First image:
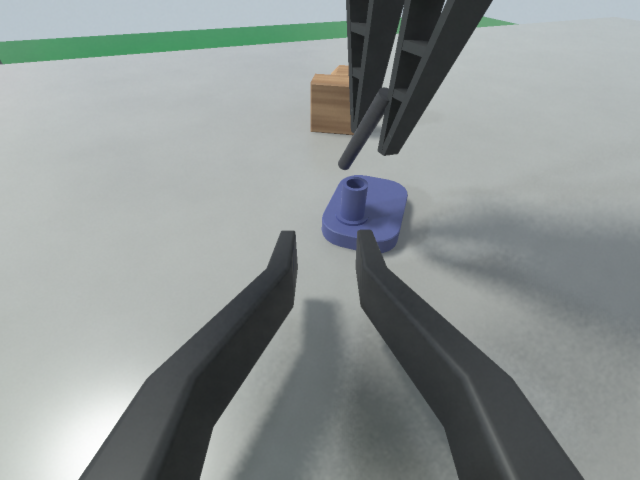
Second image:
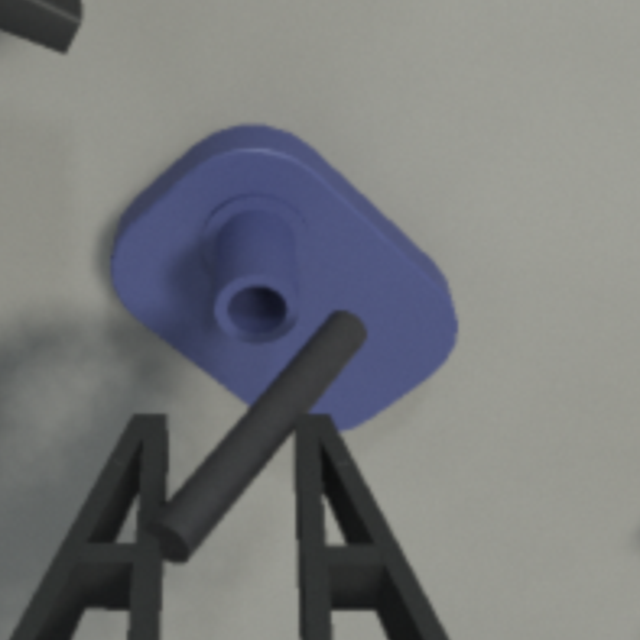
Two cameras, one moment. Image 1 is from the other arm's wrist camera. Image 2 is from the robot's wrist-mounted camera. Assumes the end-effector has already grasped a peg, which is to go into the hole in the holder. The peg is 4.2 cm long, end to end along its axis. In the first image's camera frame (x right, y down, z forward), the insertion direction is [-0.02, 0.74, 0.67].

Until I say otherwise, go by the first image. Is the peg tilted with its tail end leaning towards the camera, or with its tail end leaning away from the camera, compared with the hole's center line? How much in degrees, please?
towards, 25°

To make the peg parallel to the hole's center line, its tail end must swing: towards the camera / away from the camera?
away

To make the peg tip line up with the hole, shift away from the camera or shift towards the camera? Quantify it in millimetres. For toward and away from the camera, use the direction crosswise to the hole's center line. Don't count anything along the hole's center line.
towards, 9.9 mm

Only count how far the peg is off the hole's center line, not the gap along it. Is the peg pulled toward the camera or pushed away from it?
pushed

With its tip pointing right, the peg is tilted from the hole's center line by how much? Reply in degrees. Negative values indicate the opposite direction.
-17

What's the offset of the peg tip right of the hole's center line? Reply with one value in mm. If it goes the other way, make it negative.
-5.7
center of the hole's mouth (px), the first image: [355, 183]
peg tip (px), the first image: [343, 164]
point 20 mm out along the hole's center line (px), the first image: [359, 139]
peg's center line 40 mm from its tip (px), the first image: [383, 99]
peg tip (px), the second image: [346, 329]
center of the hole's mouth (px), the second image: [257, 310]
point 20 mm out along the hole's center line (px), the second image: [260, 409]
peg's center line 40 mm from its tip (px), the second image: [179, 529]
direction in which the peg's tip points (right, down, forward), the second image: [0.52, -0.51, 0.68]
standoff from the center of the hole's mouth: 3.1 mm
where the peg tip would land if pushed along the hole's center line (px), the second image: [344, 315]
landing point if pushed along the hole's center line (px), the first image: [343, 170]

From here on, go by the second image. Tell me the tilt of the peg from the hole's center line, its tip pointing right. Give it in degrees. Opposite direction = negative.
30

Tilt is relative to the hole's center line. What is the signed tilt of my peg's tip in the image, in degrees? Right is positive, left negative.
30°
